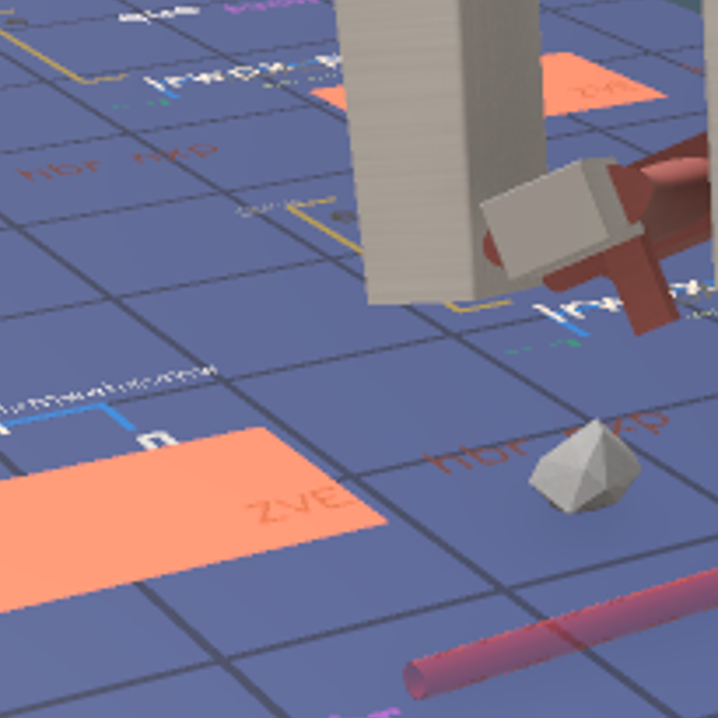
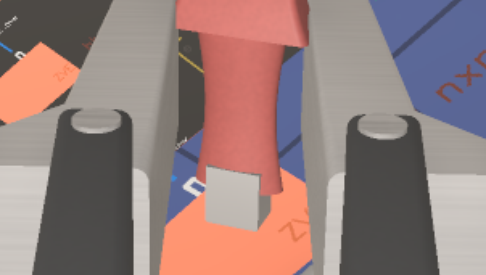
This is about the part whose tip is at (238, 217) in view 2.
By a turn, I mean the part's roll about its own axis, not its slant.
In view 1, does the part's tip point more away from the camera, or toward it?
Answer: Toward

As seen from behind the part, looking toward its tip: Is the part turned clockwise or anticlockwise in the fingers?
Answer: Clockwise

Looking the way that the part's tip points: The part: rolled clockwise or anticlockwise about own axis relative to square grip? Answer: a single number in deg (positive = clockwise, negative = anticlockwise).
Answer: 20

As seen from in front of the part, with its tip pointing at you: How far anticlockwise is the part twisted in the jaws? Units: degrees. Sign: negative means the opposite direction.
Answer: 20

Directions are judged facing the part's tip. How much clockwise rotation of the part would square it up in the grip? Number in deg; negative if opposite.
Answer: 20
